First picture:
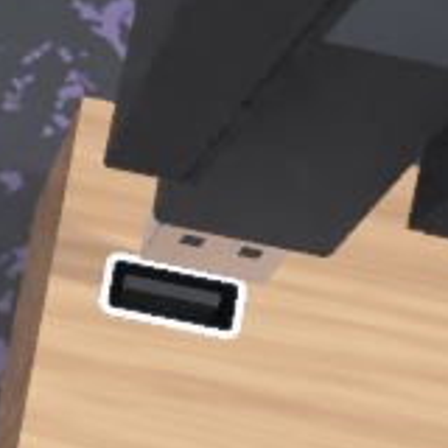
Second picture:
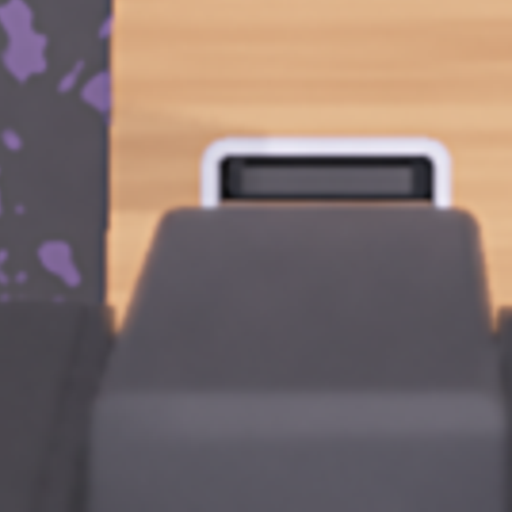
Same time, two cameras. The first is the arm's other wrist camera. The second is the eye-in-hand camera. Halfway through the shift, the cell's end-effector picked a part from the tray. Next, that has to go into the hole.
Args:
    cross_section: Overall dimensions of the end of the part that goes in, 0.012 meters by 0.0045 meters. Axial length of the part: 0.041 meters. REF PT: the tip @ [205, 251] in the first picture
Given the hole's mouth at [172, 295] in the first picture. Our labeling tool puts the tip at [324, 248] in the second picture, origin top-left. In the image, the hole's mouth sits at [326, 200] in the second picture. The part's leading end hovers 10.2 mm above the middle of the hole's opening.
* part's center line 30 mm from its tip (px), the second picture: [306, 436]
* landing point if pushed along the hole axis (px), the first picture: [174, 296]
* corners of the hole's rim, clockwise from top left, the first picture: [114, 258], [239, 284], [231, 332], [106, 306]
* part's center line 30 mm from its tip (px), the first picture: [329, 75]
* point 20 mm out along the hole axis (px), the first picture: [238, 201]
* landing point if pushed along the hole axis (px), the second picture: [328, 201]
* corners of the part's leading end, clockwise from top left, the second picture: [211, 203], [437, 203], [437, 293], [210, 293]
